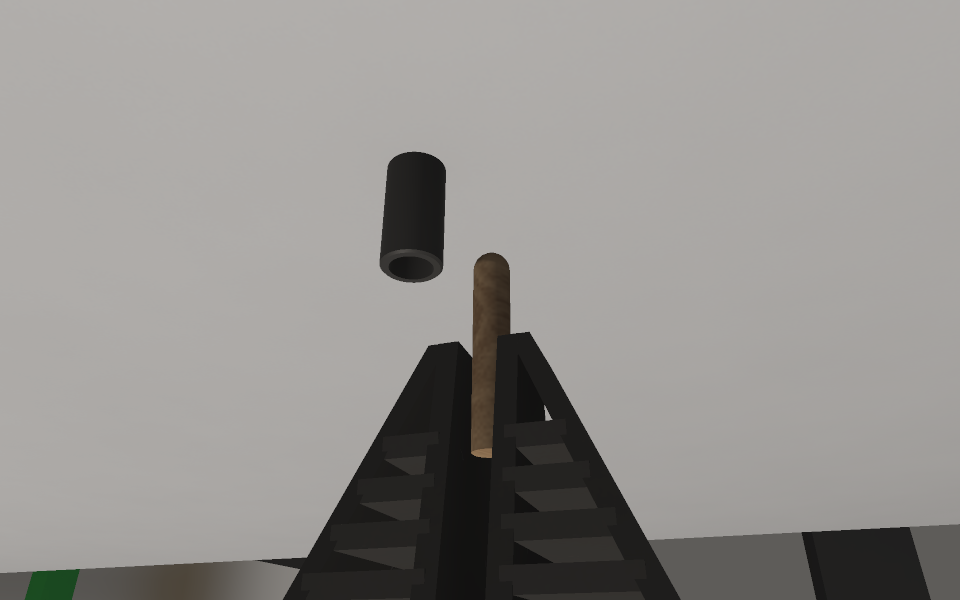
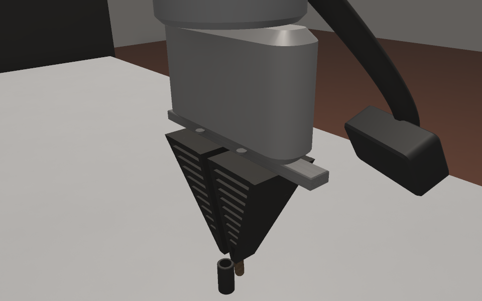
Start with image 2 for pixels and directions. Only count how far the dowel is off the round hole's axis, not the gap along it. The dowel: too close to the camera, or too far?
Too close
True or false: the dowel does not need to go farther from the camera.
False
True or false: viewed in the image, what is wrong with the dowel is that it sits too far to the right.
True
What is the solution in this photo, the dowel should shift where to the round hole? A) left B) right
A
